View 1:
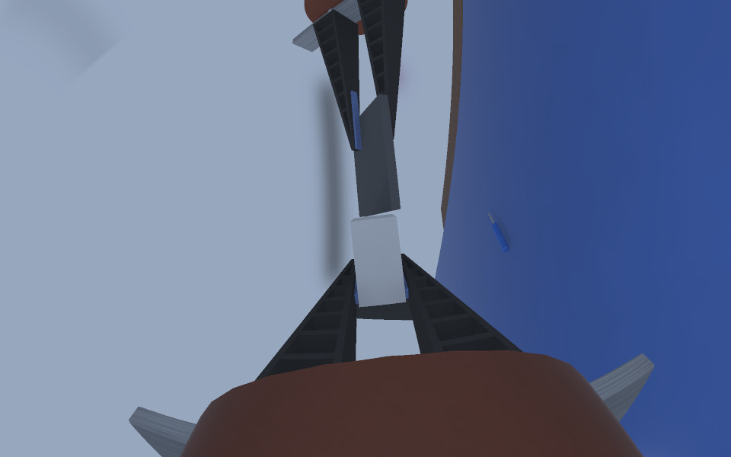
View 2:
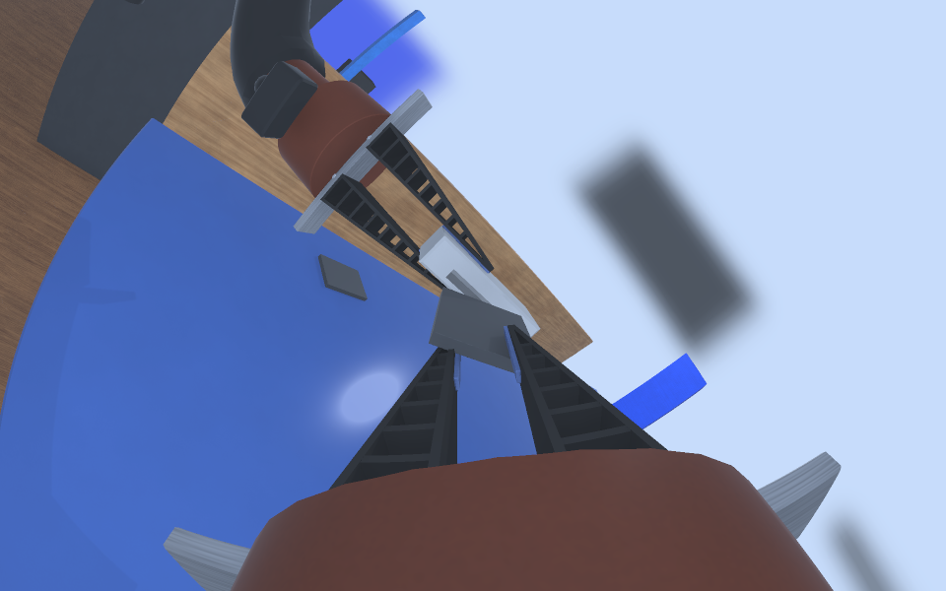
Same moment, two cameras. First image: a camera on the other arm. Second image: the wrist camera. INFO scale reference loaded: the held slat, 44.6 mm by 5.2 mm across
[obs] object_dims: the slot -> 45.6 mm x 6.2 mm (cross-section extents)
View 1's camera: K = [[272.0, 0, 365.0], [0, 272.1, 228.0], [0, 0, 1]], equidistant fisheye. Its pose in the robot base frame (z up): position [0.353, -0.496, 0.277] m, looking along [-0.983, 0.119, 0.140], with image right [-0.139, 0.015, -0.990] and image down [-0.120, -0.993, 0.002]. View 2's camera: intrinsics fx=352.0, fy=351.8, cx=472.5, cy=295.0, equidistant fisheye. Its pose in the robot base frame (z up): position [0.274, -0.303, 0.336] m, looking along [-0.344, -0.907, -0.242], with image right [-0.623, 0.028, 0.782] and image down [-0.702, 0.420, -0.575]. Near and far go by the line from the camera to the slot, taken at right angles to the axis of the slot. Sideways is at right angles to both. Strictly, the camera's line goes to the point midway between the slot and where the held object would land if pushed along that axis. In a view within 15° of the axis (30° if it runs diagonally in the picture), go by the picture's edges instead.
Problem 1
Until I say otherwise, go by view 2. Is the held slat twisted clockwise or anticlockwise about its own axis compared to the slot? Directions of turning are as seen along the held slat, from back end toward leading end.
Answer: anticlockwise
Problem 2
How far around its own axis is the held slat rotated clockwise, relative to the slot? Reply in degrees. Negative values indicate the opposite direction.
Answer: -24
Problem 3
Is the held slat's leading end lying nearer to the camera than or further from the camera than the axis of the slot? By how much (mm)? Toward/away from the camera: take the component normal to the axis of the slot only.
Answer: 0.0 mm
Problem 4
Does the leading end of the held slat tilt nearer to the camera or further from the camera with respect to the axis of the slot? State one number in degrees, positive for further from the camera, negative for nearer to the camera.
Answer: 6
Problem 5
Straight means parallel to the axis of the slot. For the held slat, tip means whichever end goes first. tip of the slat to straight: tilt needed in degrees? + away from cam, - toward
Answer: -6°
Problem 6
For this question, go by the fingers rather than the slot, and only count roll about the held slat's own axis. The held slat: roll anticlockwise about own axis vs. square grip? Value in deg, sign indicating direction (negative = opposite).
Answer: -29
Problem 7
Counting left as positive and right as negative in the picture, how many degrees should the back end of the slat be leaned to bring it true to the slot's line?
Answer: -4°
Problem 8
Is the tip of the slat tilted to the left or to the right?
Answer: The tip is tilted to the right.
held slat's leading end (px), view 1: [377, 213]
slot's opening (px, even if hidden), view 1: [379, 227]
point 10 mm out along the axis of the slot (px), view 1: [377, 209]
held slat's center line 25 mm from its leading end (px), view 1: [373, 170]
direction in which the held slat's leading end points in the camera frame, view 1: [0.09, 1.00, -0.01]
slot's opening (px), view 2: [479, 300]
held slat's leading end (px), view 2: [481, 305]
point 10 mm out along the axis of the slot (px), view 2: [481, 307]
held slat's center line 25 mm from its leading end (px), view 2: [483, 322]
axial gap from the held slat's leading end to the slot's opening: 7.9 mm
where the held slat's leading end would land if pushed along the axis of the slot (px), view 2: [479, 300]
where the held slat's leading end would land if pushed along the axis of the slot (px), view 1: [379, 227]
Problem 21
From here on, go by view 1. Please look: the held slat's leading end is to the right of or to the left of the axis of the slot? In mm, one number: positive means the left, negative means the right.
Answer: 0.0
